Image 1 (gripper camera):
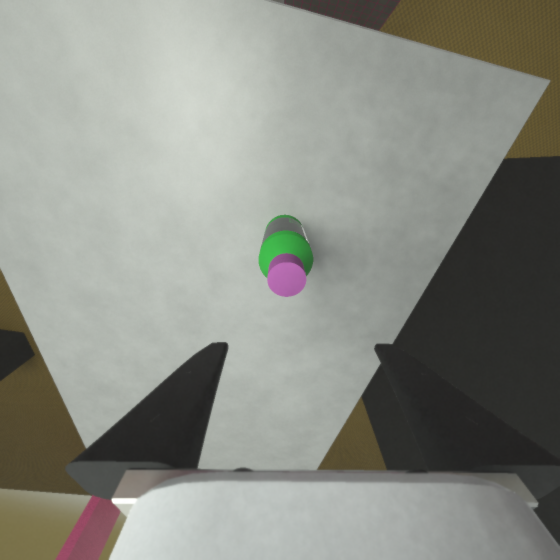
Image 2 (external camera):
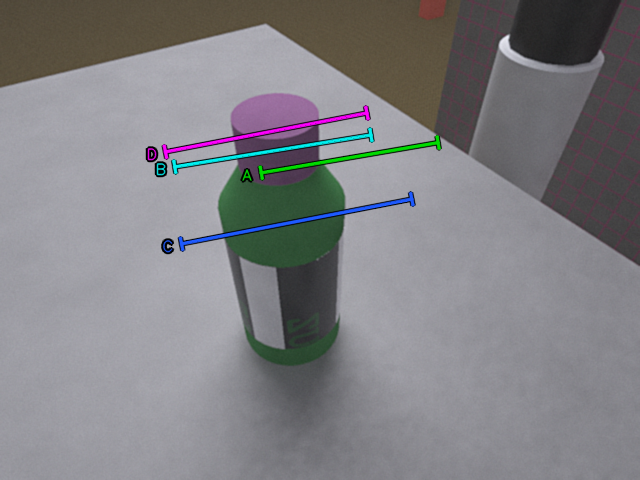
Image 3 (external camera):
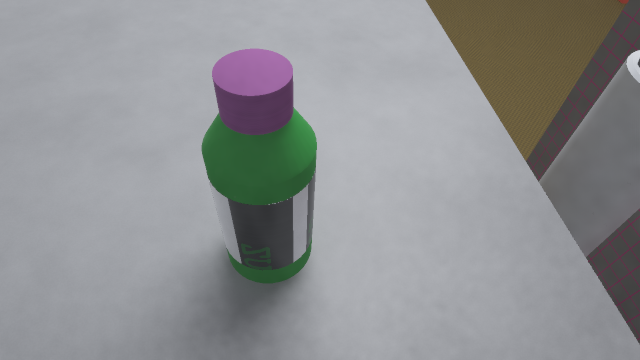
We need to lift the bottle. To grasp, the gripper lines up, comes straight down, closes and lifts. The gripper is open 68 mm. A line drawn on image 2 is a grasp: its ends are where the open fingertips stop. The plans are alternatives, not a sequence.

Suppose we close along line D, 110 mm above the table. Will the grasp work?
Yes

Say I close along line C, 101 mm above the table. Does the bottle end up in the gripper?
No

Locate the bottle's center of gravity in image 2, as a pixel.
(286, 255)

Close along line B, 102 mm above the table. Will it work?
Yes.
